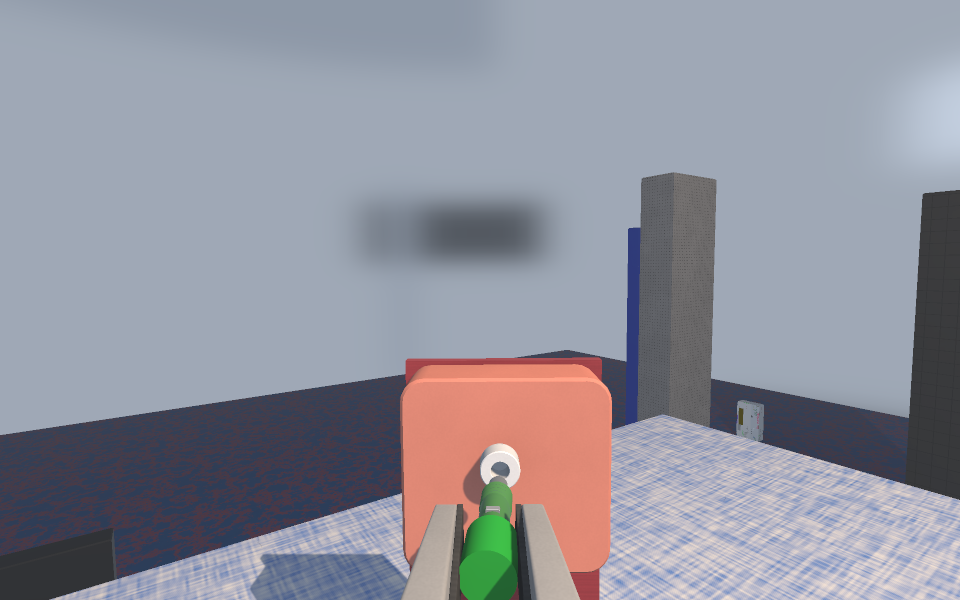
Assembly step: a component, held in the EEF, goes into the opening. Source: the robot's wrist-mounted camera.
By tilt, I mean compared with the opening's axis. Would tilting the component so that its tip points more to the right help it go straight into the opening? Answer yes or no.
no

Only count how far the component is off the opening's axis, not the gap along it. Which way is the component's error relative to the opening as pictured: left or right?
Left

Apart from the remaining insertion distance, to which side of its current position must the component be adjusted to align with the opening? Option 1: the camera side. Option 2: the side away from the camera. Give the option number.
1

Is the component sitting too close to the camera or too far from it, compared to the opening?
Too far
